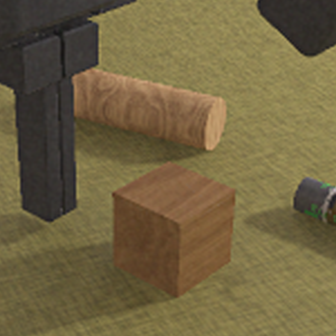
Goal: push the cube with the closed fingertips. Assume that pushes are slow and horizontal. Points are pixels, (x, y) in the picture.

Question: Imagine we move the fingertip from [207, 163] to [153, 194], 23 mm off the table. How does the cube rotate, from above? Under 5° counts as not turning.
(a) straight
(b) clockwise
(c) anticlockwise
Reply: c

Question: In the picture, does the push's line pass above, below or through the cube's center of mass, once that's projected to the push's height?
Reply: Above it

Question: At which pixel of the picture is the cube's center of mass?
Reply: [173, 227]
